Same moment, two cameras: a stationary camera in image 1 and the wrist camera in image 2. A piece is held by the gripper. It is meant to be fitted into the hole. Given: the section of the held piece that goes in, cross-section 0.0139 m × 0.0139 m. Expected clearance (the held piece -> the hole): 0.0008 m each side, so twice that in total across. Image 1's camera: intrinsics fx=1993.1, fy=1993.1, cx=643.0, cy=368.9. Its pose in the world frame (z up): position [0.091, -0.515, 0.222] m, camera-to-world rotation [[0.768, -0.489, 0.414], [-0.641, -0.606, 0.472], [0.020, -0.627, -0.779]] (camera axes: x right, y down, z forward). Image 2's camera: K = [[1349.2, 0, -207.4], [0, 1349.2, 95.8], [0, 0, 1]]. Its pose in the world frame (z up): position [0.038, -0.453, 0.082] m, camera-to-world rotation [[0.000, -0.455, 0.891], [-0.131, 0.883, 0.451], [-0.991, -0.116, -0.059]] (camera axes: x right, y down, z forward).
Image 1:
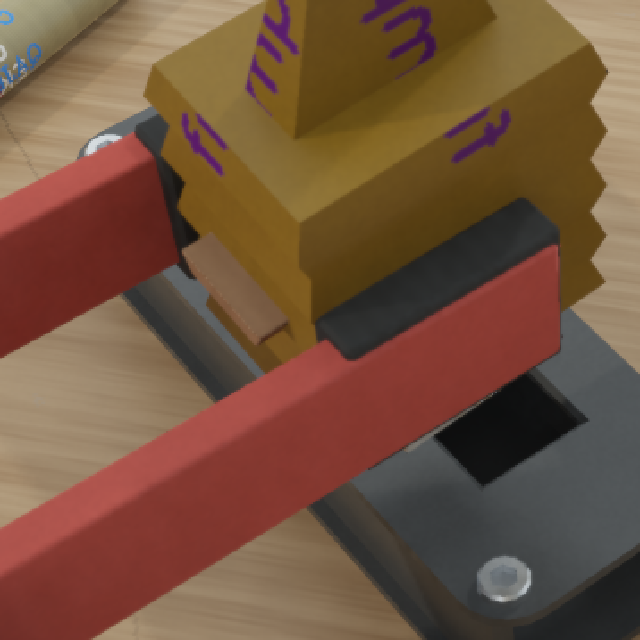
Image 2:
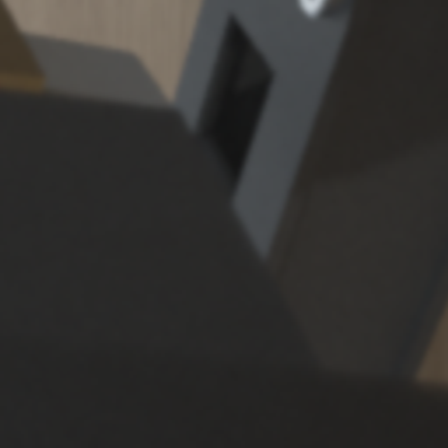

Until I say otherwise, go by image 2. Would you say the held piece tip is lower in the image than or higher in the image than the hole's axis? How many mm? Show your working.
Leading end at [136, 136], hole at [231, 105]
Gap along the axis ≈ 13.7 mm
Pushed straight in, it lands at [257, 150]
Its miss has a component of 41.6 px down in the image
Scale that way ≈ 8.79 px/mm
Offset = 41.6 / 8.79 = 4.7 mm
Answer: lower, 4.7 mm
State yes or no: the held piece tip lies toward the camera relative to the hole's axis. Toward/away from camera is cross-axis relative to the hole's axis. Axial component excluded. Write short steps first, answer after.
Image 2: leading end at [136, 136], hole at [231, 105]
Image 1: leading end at [419, 384], hole at [494, 412]
Let g be the gap along the axis, d the offset away from image 2's camera, and s the offset downward in image 2
s ≈ 4.7 mm
In image 2 it looks 9.4 mm out along the axis: 0.93 g + 0.36 d - 0.01 s = 9.4
In image 1 it looks -8.6 mm across the axis (right is positive): 0.5 d - 0.87 s = -8.6
Solving: g = 13.7 mm, d = -9.0 mm
Answer: yes
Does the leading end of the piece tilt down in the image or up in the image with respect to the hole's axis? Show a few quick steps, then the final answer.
Leading end at [136, 136]
10 mm back along its center line: [51, 121]
If it were straight, that would be at [47, 126]
The difference has a component of 4.9 px up in the image
At about 9.17 px/mm, that's 4.9 / 9.17 = 0.5 mm
Its rear end leans asin(0.5 / 10) = 3° that way, so its leading end points down in the image
Answer: down
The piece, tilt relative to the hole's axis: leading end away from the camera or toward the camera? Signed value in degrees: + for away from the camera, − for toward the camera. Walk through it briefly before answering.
Leading end at [136, 136]
10 mm back along its center line: [51, 121]
If it were straight, that would be at [47, 126]
The difference has a component of 2.6 px toward the camera
At about 2.3 px/mm, that's 2.6 / 2.3 = 1.1 mm
Its rear end leans asin(1.1 / 10) = 6° that way, so its leading end points away from the camera
Answer: 6
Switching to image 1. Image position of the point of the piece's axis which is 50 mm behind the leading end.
[382, 119]
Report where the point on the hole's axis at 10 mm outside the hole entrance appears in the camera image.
[491, 363]
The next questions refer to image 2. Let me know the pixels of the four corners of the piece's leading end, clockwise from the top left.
[138, 56], [177, 112], [134, 219], [100, 157]
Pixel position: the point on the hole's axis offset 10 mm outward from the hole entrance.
[148, 95]
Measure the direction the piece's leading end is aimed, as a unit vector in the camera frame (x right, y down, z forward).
[0.97, 0.17, 0.17]
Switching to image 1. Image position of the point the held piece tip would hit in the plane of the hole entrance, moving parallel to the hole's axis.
[427, 452]
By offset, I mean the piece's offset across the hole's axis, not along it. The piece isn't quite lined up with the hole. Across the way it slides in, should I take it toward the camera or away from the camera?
away
